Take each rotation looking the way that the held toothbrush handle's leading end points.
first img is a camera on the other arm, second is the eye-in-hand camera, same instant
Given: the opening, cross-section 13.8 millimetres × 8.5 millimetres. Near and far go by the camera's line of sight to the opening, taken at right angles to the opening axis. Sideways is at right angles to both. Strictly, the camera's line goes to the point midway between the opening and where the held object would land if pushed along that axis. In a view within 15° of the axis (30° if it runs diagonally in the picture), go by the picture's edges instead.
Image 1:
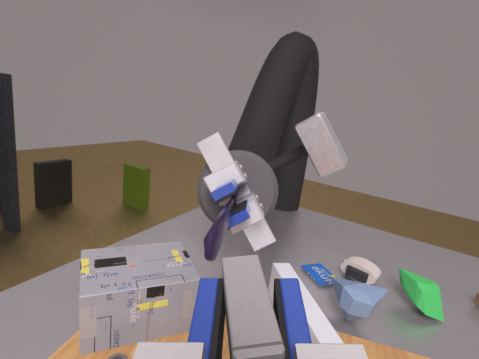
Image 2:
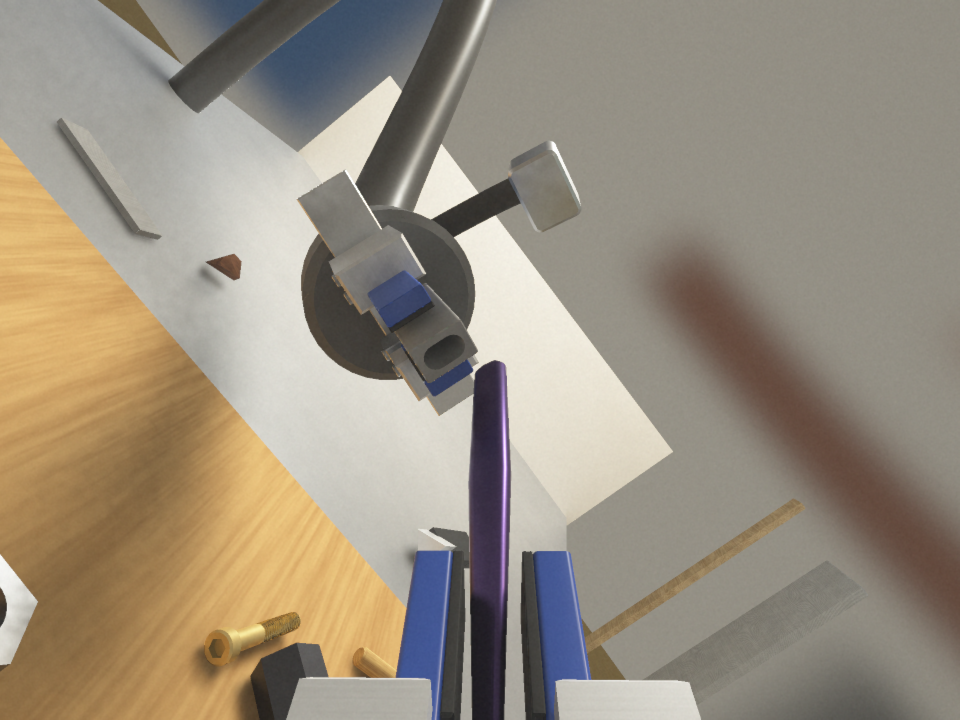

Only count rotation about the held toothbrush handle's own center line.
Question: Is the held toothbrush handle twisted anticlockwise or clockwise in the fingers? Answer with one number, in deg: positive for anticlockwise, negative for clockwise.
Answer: +27
